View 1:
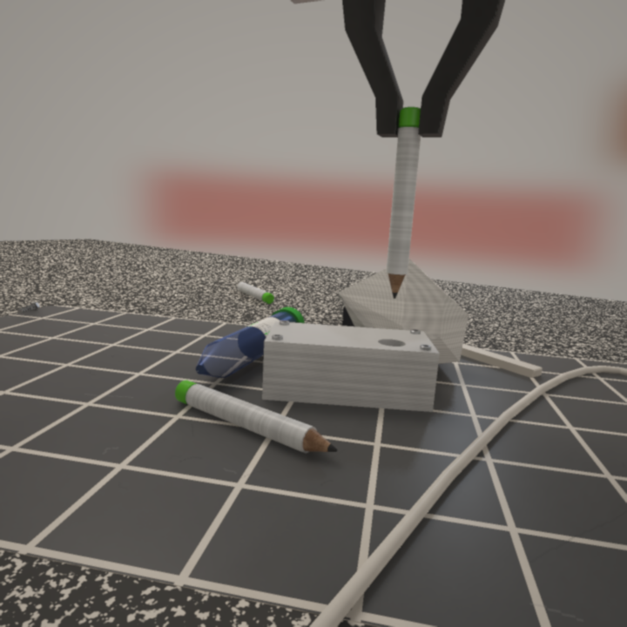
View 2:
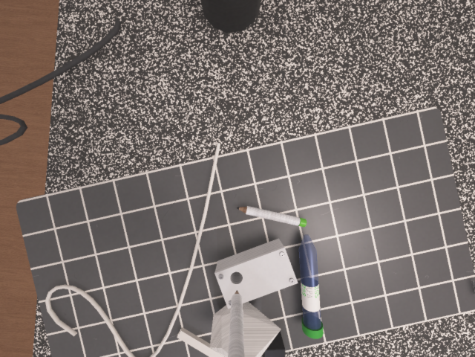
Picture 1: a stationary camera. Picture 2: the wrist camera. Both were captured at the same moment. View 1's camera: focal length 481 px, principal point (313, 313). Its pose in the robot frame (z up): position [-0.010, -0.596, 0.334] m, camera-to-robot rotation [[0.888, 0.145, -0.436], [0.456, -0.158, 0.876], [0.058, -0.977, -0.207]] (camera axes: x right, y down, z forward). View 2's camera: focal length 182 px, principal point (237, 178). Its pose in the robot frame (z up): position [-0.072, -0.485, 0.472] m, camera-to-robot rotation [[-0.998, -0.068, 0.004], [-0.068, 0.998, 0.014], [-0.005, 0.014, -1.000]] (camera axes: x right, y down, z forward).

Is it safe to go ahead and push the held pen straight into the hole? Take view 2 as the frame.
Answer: Yes. It's lined up and straight, so push it straight in.
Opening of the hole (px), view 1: (391, 342)
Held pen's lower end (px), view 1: (394, 298)
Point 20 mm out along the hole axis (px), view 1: (395, 303)
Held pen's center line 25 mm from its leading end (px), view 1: (399, 246)
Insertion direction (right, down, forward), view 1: [-0.06, 0.98, 0.21]
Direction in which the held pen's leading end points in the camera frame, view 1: [-0.05, 0.98, 0.21]
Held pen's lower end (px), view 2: (236, 290)
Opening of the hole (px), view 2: (236, 278)
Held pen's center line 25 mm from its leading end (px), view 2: (236, 309)
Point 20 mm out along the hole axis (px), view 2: (236, 289)
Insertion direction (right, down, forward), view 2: [0.00, -0.01, 1.00]
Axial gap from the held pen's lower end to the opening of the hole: 22 mm
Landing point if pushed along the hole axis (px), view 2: (237, 278)
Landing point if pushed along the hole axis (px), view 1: (390, 342)
